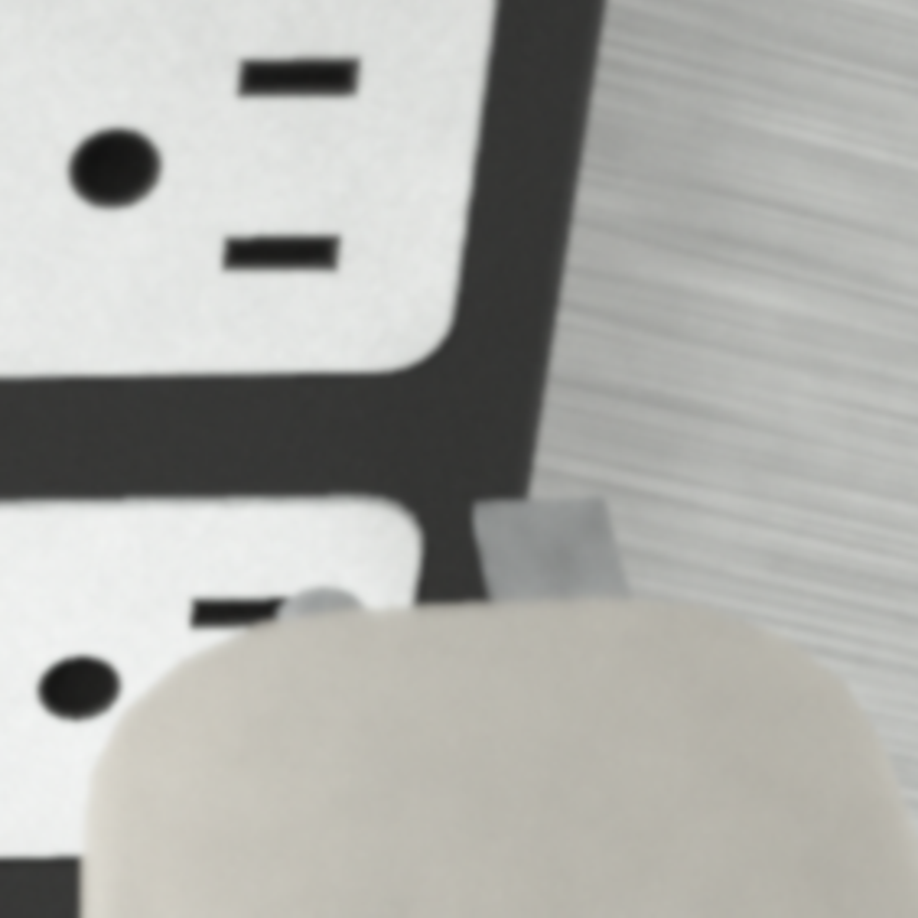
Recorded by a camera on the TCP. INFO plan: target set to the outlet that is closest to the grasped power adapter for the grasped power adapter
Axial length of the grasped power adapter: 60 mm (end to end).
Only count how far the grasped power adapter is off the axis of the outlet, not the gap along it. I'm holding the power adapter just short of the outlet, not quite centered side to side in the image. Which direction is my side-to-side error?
Rightward.
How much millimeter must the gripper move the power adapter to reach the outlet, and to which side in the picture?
4.2 mm to the left
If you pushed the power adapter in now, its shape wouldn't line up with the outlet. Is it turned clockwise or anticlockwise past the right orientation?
It's turned anticlockwise past it.
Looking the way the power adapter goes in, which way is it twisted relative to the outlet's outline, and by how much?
Counterclockwise, 7°
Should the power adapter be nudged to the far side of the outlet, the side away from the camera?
No
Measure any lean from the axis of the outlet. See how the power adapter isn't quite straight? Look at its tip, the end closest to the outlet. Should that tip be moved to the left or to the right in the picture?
Left
